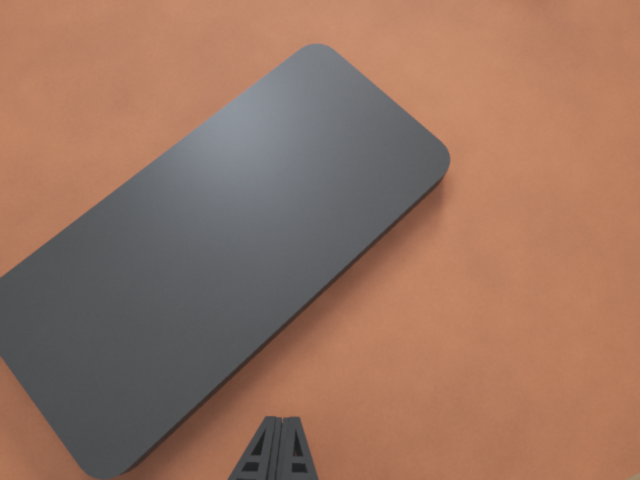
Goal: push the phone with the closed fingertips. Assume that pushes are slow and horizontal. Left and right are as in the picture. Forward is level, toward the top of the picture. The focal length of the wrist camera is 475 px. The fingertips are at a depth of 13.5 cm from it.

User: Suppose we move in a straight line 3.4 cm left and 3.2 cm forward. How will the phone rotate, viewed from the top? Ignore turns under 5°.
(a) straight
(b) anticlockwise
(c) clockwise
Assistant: c

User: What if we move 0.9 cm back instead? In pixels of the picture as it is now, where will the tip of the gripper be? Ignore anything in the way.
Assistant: [281, 459]
